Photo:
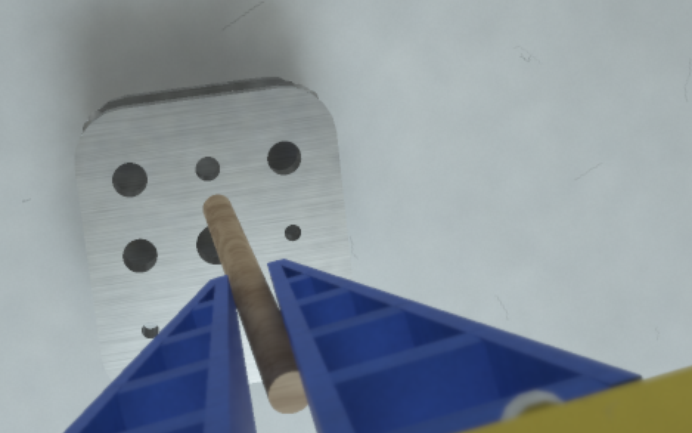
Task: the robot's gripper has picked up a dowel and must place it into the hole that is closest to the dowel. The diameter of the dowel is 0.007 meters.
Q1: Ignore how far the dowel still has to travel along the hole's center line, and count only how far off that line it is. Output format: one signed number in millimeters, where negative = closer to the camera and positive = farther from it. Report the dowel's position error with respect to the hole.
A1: 1
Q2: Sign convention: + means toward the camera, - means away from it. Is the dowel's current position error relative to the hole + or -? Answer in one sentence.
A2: The error is -.
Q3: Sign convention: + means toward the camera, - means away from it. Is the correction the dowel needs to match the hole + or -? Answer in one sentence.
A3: The correction is +.
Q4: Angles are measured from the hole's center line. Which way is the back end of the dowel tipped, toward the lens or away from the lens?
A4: Away from the lens
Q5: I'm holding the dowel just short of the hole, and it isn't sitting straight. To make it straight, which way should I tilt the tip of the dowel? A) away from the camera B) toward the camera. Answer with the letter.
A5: A
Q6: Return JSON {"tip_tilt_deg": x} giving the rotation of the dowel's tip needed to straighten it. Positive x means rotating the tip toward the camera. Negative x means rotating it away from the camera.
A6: {"tip_tilt_deg": -8}
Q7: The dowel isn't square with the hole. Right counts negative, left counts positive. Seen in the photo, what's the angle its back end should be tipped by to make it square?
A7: 3°
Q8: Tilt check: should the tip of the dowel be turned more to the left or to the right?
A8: right
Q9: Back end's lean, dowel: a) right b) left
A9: a
